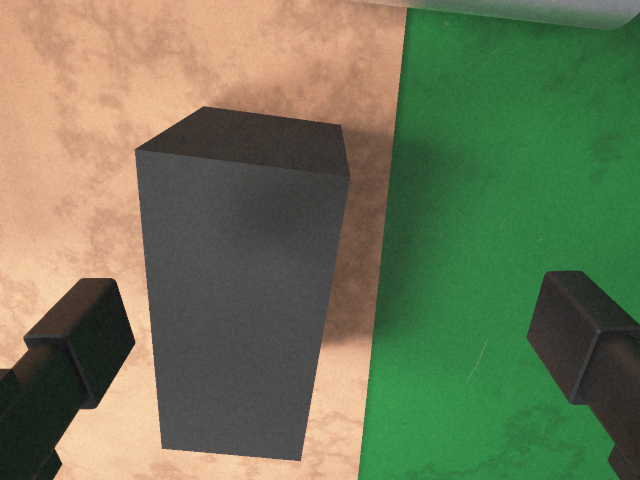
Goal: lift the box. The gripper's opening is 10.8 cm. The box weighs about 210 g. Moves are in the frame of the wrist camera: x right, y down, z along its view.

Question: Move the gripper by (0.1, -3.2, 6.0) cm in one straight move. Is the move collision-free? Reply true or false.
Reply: false

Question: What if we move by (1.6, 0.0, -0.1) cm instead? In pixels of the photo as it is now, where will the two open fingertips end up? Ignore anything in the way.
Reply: (185, 312) and (596, 307)

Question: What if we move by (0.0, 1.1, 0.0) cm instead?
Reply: (127, 353) and (534, 348)
